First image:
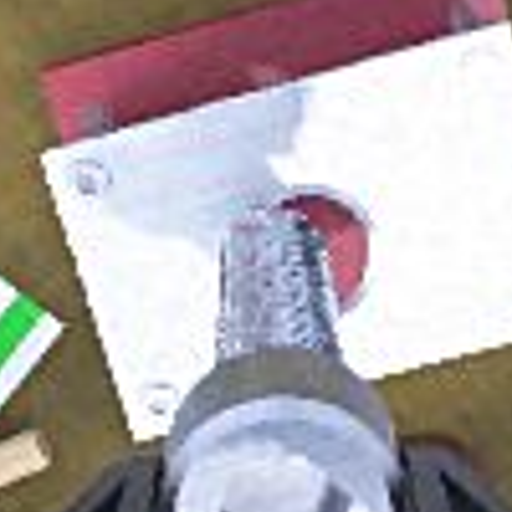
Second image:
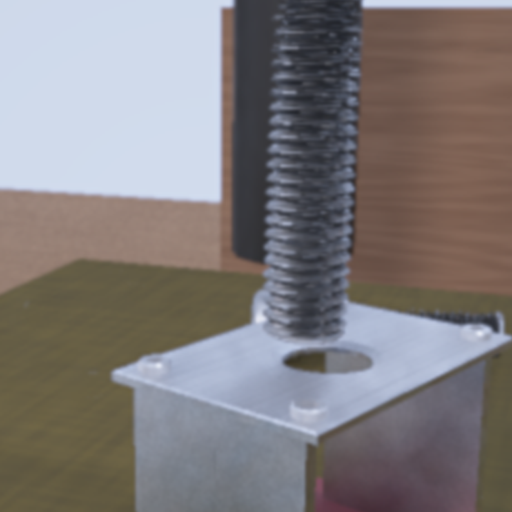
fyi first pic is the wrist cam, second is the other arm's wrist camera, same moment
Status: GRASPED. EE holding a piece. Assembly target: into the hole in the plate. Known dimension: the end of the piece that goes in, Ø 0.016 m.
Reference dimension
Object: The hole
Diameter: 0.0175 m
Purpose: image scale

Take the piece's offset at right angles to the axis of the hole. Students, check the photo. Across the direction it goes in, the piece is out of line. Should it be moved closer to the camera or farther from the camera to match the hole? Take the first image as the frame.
Farther

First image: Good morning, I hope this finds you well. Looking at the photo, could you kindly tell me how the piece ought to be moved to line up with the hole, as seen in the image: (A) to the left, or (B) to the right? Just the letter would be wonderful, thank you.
B

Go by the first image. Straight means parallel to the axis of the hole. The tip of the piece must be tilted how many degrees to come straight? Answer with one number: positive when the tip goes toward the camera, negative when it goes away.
-2°

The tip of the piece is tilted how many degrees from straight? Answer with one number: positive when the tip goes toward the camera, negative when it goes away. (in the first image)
+2°
